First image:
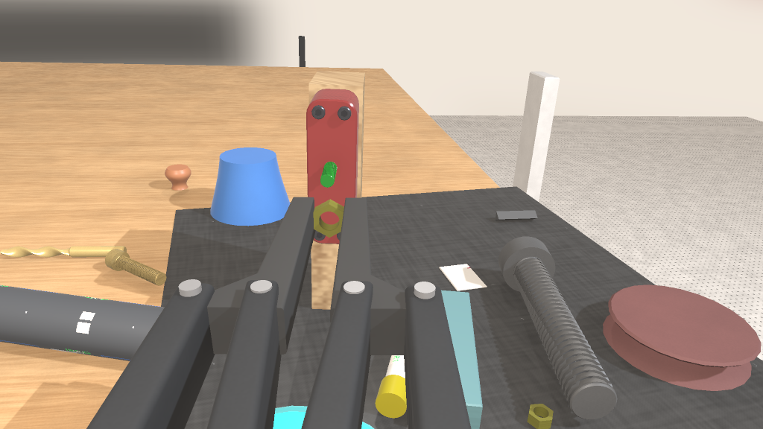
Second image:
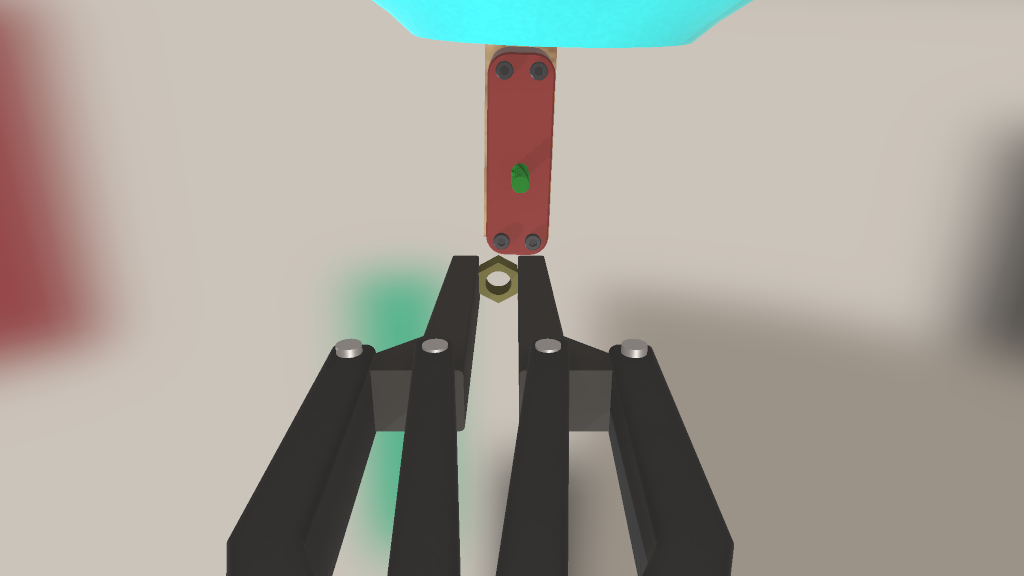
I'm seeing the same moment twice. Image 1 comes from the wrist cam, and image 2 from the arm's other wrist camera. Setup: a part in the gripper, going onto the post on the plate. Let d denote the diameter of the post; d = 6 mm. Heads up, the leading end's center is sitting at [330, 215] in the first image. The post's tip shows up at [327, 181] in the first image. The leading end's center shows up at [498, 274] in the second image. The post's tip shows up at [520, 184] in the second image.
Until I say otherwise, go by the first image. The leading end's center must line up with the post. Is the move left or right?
left
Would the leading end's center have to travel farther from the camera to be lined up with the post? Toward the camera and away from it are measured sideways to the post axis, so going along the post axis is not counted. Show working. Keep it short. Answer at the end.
The first image: leading end at [330, 215], post at [327, 181]
The second image: leading end at [498, 274], post at [520, 184]
Let g be the gap along the axis, d the offset away from the first image's camera, and s the offset to the right in the first image
s ≈ 4.0 mm
In the first image it looks 10.2 mm out along the axis: 0.36 g + 0.93 d - 0.02 s = 10.2
In the second image it looks 22.3 mm out along the axis: 0.25 g - 0.93 d - 0.27 s = 22.3
Solving: g = 55.2 mm, d = -10.3 mm
Answer: yes
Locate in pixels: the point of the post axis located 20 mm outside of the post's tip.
[322, 199]
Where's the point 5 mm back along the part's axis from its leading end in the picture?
[329, 221]
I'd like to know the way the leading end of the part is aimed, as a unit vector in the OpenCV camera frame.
[0.00, -0.36, 0.93]
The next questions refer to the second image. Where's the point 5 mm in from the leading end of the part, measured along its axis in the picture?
[498, 283]
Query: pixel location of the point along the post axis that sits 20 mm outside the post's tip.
[521, 201]
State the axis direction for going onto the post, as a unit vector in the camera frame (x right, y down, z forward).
[0.00, -0.39, 0.92]
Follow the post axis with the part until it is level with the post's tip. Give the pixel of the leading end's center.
[501, 211]
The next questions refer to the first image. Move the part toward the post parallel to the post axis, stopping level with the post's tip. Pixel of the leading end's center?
[341, 160]
